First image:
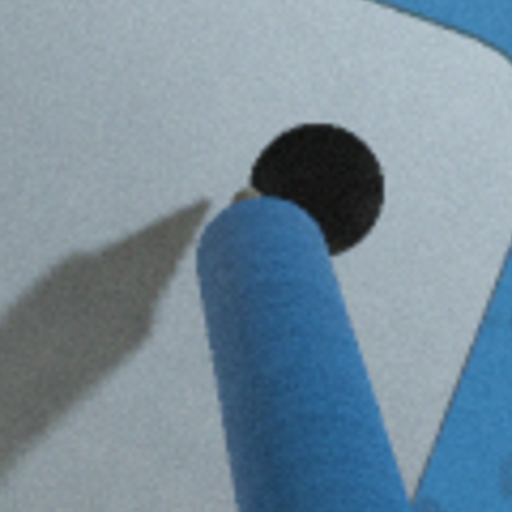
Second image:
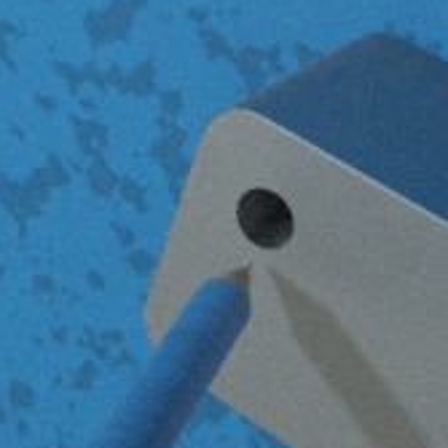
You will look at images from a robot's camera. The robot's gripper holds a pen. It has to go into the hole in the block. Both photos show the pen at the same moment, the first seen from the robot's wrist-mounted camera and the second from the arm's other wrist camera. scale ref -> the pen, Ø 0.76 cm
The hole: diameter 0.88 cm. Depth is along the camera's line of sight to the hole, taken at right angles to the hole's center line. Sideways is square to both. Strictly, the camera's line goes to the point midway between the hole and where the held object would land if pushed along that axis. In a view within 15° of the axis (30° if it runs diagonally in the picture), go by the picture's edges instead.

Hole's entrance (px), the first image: [316, 191]
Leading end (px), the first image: [244, 191]
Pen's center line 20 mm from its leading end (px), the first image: [273, 308]
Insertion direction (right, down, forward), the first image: [0.00, -0.08, 1.00]
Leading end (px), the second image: [249, 263]
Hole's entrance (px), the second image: [264, 218]
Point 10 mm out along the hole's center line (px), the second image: [226, 245]
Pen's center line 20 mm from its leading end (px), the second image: [203, 334]
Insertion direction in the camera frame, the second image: [0.58, -0.25, 0.77]
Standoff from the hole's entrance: 3.8 mm
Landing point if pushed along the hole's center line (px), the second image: [263, 253]
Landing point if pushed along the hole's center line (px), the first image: [237, 187]

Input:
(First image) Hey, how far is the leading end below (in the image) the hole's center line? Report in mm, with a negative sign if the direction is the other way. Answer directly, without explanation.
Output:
-0.2

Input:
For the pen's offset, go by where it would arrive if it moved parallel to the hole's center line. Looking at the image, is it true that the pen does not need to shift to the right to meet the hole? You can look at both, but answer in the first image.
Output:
No

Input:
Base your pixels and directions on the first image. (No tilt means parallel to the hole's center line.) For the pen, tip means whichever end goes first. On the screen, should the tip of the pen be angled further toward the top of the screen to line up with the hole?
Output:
No

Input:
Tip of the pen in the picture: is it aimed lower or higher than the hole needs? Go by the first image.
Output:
higher

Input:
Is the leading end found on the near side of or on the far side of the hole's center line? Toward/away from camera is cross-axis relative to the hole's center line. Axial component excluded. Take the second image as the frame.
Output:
Far side
